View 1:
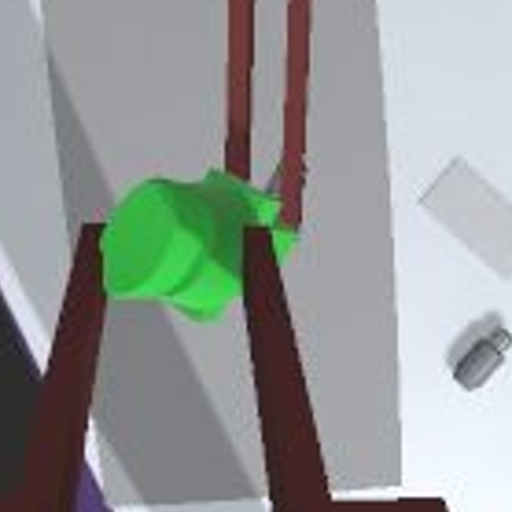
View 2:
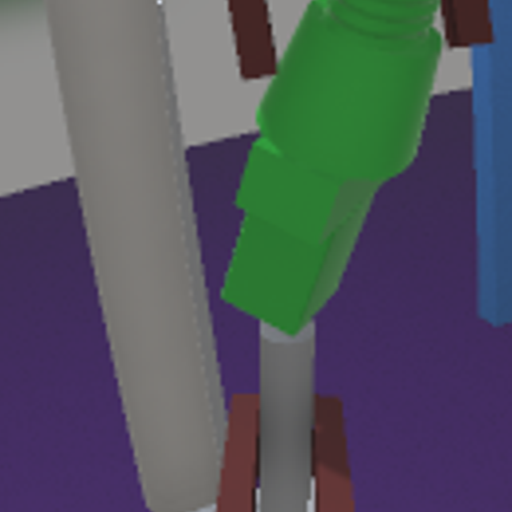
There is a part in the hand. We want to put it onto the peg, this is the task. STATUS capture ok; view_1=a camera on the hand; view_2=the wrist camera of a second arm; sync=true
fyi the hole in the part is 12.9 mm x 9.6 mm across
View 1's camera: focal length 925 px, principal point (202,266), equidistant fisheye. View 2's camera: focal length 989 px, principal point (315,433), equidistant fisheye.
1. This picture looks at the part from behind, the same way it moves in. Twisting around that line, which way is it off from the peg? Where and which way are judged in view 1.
Clockwise.

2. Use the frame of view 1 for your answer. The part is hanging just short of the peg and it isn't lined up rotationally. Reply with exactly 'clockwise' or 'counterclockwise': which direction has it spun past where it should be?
clockwise

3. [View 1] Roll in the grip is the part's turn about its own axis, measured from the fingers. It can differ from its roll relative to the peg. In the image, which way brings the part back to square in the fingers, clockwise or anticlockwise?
anticlockwise

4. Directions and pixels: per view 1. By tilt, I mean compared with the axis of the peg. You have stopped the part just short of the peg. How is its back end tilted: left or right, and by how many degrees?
Left, 14.6°

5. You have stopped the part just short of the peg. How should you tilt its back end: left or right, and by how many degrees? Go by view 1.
Right, 14.6°

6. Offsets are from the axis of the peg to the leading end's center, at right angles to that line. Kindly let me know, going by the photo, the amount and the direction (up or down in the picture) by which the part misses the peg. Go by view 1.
Up, 2.9 mm

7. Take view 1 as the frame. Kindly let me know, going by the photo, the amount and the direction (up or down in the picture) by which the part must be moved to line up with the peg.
Down, 2.9 mm

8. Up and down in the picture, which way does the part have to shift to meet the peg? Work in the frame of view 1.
Down

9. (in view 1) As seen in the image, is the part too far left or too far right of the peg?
Too far right

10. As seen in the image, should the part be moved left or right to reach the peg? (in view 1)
Left

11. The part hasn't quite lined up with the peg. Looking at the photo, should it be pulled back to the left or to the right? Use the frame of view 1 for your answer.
It should be pulled back to the left.

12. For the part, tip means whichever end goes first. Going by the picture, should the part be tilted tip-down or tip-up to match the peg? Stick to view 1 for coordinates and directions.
tip-up

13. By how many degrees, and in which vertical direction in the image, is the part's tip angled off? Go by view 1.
14.3° down

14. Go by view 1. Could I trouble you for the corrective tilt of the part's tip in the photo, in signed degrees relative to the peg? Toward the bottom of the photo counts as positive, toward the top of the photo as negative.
-14.3°
